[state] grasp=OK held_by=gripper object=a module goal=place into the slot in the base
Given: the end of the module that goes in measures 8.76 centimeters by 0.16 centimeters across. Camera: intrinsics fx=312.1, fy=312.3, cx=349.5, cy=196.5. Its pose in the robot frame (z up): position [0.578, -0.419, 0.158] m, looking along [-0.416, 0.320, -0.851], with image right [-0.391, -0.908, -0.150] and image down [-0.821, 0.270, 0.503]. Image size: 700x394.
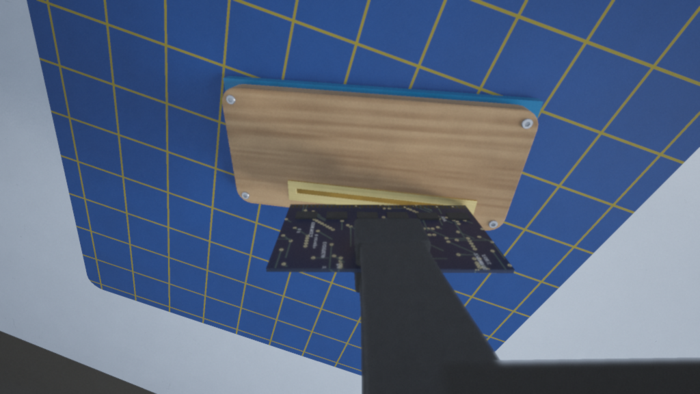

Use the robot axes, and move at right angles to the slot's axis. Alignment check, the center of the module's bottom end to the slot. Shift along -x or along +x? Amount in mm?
-x, 1.3 mm
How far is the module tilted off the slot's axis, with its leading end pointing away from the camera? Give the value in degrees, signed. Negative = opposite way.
6
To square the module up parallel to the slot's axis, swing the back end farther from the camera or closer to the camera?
Farther
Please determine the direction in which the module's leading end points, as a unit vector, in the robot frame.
[-0.03, 0.18, -0.98]
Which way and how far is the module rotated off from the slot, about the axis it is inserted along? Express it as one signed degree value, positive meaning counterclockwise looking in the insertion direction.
+2°
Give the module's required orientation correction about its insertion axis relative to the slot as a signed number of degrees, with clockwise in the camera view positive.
2°
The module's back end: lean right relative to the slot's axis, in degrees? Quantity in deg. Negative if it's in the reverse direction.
8
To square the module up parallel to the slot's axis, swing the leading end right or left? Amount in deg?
Right, 8°
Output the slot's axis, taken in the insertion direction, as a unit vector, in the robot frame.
[0.00, 0.00, -1.00]
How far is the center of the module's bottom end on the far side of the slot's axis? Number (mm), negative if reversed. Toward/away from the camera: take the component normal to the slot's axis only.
-1.6
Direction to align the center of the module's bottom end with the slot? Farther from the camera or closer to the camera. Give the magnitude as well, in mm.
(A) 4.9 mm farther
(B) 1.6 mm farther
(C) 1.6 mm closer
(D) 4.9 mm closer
B
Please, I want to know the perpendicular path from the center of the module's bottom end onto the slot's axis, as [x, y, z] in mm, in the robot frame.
[-1.3, 1.0, 0.0]
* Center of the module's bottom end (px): [378, 205]
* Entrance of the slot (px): [378, 200]
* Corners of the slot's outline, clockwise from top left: [298, 189], [463, 207], [462, 212], [298, 193]
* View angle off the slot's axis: 31°
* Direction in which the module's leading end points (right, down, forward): [0.00, -0.42, 0.91]
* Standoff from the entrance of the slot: 7.9 mm
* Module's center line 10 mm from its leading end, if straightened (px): [376, 217]
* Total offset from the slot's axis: 1.7 mm
